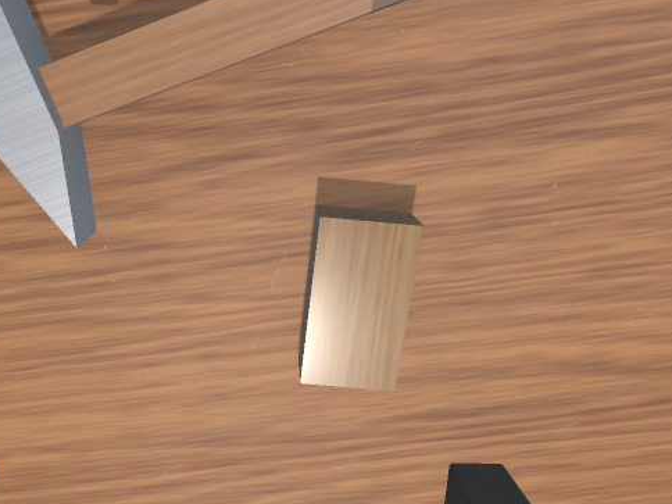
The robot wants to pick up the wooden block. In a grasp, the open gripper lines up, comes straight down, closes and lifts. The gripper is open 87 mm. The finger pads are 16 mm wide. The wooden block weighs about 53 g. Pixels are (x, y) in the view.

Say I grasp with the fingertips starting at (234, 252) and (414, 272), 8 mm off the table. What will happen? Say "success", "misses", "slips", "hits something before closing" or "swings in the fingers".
success
